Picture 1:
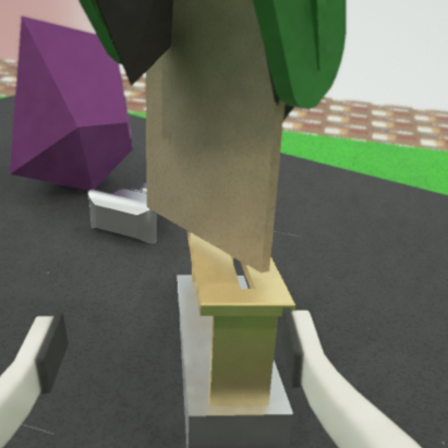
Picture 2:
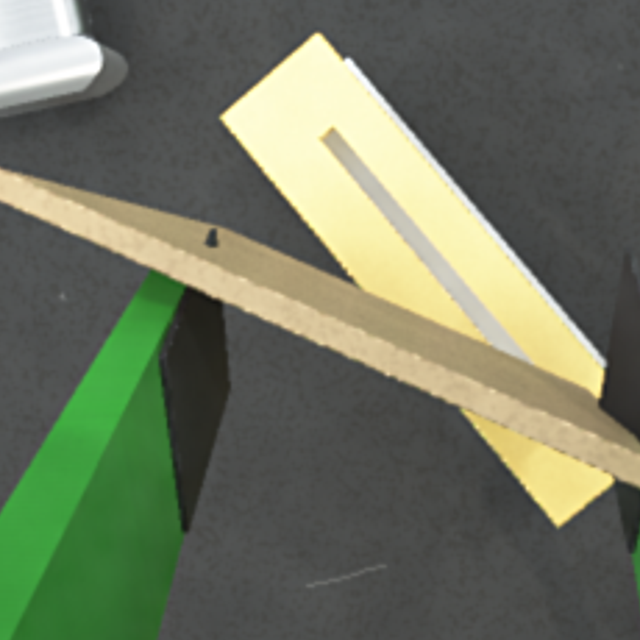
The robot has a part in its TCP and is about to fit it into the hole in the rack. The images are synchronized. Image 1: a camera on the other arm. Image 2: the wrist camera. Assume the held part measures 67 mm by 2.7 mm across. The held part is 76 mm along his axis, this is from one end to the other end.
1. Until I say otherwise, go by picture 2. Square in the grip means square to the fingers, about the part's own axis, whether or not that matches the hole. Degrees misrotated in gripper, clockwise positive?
+21°

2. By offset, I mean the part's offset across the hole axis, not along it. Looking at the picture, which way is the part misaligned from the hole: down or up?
Down

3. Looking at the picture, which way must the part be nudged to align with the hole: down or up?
Up

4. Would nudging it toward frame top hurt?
No

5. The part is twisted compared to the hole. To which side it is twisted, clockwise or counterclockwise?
Counterclockwise

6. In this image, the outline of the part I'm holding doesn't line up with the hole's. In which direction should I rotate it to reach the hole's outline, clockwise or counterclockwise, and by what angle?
Clockwise, 26°.

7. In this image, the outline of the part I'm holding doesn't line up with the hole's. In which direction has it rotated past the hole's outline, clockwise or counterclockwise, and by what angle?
Counterclockwise, 26°.

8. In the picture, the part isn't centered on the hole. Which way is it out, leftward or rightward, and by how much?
Leftward, 8.4 mm
